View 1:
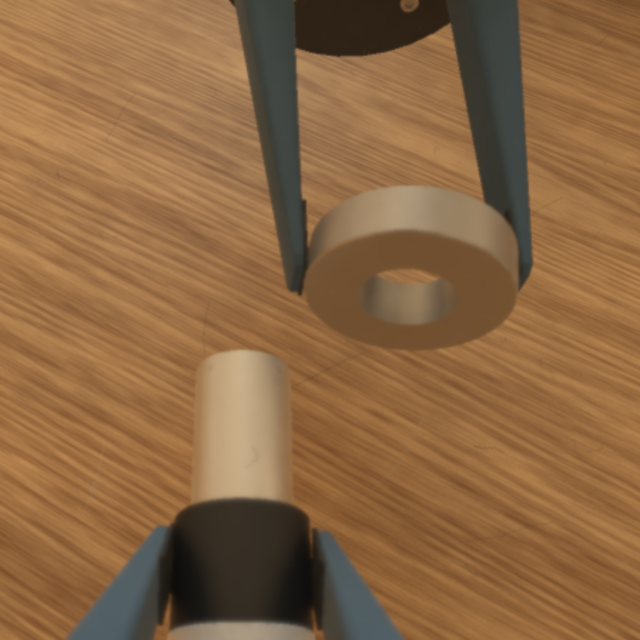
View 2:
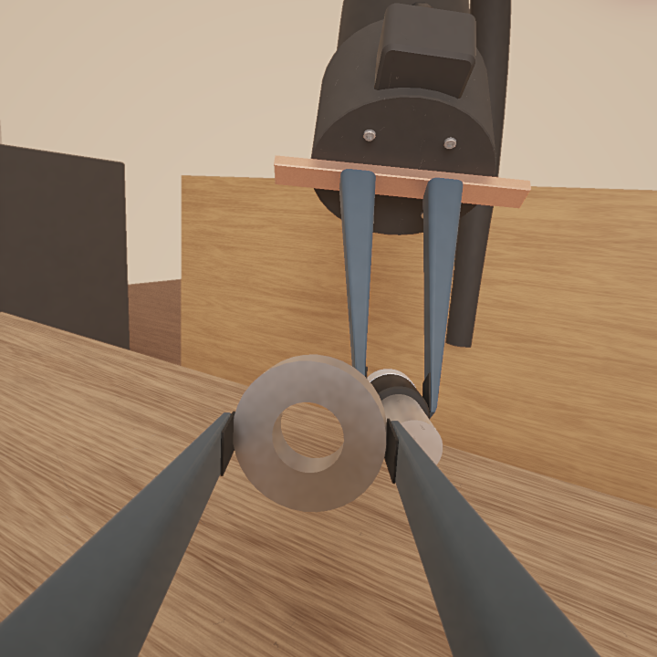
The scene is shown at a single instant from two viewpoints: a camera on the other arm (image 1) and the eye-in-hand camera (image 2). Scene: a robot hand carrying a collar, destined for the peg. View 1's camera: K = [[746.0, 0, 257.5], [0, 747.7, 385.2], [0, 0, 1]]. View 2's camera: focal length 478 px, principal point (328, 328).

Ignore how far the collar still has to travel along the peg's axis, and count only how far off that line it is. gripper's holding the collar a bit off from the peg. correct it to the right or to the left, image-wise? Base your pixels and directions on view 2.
to the right
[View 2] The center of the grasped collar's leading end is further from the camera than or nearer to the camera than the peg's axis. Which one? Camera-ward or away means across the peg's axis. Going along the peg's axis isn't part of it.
Nearer
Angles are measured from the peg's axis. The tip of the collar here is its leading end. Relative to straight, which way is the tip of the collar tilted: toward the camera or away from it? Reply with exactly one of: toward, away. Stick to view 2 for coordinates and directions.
away
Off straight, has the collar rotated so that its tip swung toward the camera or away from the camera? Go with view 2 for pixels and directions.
Away from the camera
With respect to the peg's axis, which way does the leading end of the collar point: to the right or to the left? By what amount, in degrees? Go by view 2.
Right, 8°
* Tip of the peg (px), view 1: (243, 373)
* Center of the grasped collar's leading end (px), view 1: (407, 298)
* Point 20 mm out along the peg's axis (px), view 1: (243, 281)
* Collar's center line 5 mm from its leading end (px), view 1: (408, 275)
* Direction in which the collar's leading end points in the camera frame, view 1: [-0.15, 0.88, -0.44]
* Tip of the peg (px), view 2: (413, 448)
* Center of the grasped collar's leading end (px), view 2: (313, 425)
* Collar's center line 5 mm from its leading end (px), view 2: (310, 432)
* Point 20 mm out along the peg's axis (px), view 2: (429, 480)
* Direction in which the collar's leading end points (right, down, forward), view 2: [0.13, -0.11, 0.98]
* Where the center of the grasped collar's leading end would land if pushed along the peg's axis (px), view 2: (314, 412)
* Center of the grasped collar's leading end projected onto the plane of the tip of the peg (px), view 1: (413, 352)
